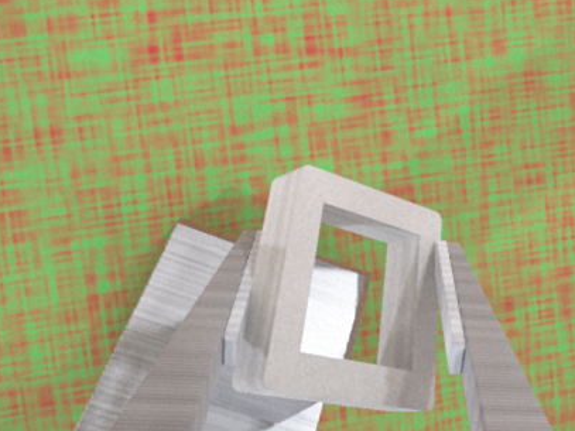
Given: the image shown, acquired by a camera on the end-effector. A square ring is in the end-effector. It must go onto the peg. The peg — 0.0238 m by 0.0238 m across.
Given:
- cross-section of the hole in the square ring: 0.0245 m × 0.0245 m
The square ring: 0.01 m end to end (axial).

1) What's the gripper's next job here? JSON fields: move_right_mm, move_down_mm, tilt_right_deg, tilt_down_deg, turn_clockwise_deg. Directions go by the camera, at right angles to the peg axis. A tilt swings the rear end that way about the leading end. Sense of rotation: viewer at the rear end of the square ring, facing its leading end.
{"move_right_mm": -1.5, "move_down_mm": -0.3, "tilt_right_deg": -21, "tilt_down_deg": -5, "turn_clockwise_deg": 11}

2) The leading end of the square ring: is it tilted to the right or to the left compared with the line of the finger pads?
left

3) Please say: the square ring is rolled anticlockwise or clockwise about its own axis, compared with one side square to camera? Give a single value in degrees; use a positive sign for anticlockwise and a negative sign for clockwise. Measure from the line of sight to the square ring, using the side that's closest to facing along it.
-18.8

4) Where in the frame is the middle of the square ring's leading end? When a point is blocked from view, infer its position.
[334, 292]

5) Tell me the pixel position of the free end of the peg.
[309, 307]

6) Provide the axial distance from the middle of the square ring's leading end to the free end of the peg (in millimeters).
13.6 mm

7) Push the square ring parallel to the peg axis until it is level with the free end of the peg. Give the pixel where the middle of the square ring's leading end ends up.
[316, 309]
